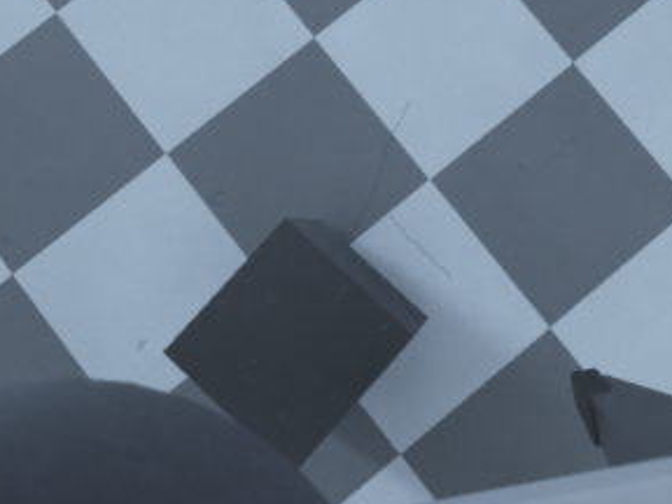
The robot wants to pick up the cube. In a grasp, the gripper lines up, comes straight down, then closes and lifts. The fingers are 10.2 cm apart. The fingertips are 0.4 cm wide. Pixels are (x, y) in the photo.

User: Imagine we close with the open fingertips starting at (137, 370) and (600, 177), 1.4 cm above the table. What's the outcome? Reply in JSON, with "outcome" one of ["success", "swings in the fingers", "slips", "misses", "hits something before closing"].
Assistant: {"outcome": "success"}
